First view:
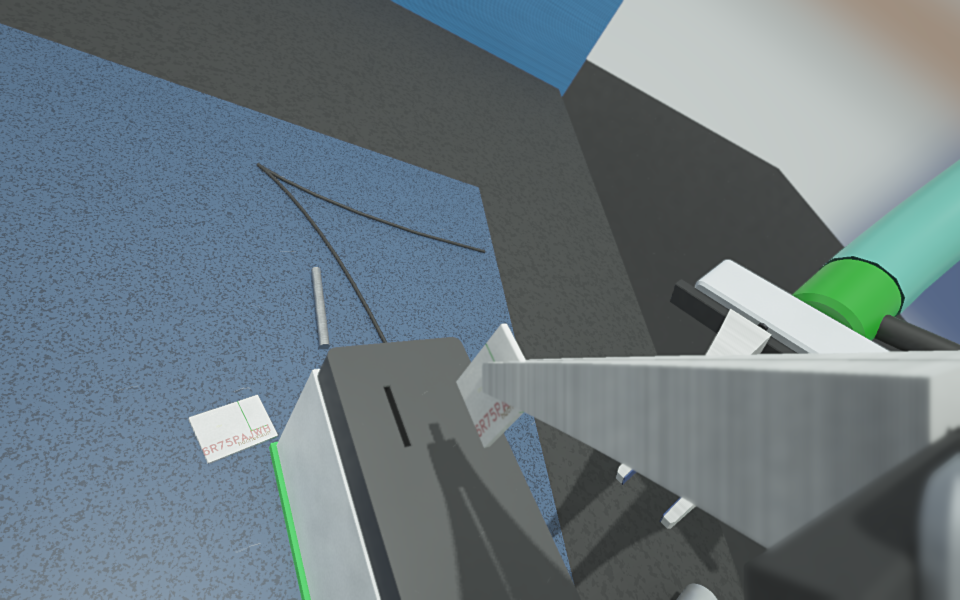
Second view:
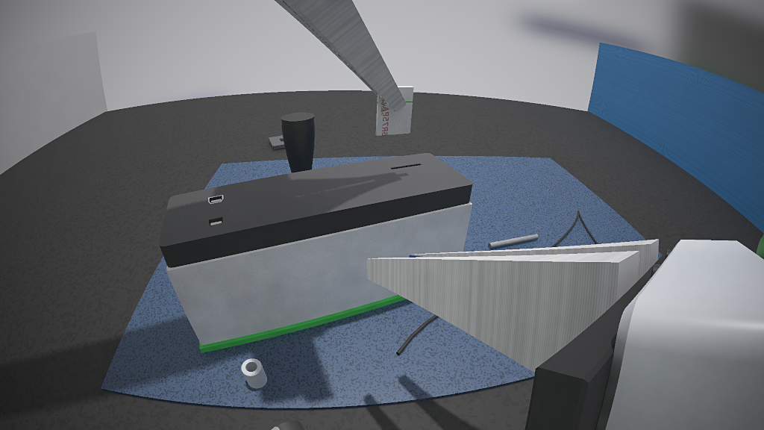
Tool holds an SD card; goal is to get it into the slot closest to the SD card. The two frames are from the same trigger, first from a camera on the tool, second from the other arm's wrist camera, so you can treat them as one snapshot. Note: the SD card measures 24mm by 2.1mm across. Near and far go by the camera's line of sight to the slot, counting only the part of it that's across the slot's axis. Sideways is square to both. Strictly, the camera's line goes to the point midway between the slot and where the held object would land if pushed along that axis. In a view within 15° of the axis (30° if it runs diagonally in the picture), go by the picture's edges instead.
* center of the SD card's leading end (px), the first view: [472, 413]
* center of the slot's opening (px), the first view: [397, 415]
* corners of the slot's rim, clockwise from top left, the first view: [383, 386], [390, 385], [411, 445], [405, 446]
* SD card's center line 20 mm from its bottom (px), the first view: [501, 380]
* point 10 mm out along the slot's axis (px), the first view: [407, 401]
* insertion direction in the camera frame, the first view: [-0.46, 0.62, 0.63]
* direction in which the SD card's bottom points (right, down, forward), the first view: [-0.45, 0.64, 0.63]
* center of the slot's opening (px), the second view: [406, 166]
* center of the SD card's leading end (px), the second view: [393, 134]
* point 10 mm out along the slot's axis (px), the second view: [407, 153]
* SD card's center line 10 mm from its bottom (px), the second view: [394, 119]
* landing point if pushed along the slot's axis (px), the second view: [391, 174]
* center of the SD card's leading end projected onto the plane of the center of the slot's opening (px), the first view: [435, 452]
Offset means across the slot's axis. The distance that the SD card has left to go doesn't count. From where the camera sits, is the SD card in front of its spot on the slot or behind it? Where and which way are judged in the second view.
in front
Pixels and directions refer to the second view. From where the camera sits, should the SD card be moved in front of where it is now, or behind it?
behind
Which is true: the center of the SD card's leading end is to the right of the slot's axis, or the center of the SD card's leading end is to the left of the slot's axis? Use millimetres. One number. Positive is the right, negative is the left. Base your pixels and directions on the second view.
-10
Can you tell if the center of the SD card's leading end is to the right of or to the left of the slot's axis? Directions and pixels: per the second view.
left
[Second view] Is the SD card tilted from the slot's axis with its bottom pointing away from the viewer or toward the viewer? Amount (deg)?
toward, 1°
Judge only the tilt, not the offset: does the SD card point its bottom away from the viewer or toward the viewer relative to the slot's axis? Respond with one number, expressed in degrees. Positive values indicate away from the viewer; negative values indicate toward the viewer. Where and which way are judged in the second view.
-1
